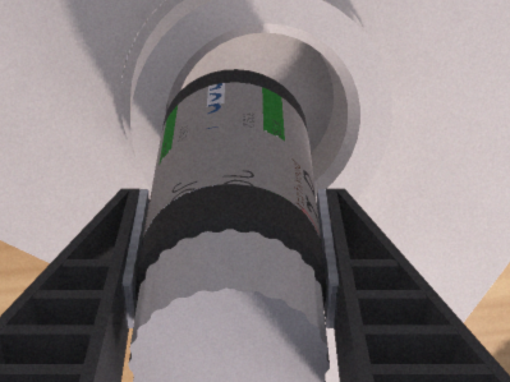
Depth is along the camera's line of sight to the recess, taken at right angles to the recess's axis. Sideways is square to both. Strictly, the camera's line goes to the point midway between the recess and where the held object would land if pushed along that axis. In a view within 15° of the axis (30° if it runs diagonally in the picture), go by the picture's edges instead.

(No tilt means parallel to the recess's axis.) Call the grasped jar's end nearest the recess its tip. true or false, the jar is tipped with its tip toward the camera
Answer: true

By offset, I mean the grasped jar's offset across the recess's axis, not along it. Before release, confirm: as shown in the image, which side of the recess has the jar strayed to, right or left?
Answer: Left

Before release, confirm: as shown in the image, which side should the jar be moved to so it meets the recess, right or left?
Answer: Right

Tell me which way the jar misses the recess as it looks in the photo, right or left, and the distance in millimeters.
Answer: Left, 5.5 millimeters

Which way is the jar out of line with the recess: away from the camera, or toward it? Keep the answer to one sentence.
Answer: It is out of line toward the camera.

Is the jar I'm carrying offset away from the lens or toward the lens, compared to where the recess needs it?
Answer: It's offset toward the lens.

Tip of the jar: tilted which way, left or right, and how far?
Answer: 11° to the right

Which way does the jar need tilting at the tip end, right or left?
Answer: Left

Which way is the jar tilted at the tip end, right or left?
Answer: Right
